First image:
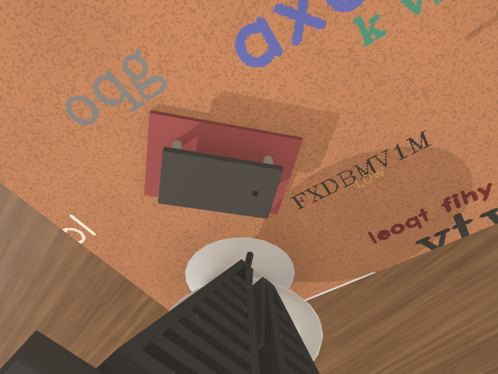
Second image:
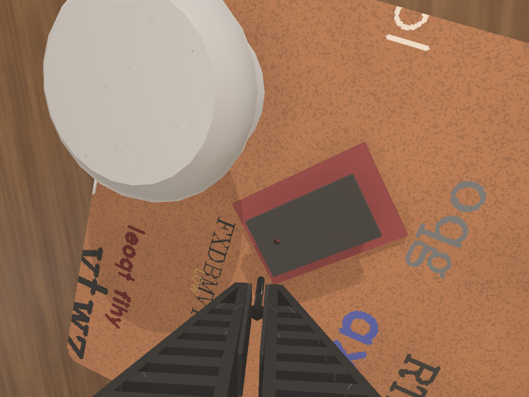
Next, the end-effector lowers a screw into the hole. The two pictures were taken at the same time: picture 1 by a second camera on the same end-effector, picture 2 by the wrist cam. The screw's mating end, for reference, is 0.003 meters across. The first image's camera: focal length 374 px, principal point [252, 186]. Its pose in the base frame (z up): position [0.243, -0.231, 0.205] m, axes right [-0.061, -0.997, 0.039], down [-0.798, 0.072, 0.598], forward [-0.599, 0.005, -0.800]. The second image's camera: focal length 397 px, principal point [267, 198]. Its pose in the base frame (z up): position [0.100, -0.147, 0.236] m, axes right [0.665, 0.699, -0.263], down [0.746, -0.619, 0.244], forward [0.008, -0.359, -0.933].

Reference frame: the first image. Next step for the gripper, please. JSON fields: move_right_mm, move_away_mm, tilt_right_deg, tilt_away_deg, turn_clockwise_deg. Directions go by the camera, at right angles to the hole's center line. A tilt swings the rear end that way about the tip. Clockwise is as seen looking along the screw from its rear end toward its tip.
{"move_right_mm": 4.1, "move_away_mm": 2.4, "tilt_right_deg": 10, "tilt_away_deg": 8, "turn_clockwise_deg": 0}
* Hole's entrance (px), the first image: [255, 193]
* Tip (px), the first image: [250, 254]
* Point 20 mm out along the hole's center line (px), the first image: [257, 218]
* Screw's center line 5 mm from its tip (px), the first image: [248, 261]
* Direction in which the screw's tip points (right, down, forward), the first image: [0.14, -0.48, 0.87]
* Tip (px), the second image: [261, 279]
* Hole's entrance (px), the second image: [276, 242]
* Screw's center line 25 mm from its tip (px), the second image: [257, 311]
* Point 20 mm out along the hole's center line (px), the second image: [266, 257]
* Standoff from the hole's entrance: 45 mm
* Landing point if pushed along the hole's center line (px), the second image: [285, 241]
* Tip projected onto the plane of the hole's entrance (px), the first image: [247, 190]
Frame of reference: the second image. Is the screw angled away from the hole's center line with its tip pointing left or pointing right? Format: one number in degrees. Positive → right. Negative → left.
-13
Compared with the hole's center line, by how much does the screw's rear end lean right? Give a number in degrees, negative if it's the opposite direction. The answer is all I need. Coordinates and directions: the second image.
13
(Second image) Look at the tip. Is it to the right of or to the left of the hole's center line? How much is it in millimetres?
Right, 5 mm
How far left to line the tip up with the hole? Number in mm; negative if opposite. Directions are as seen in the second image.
5
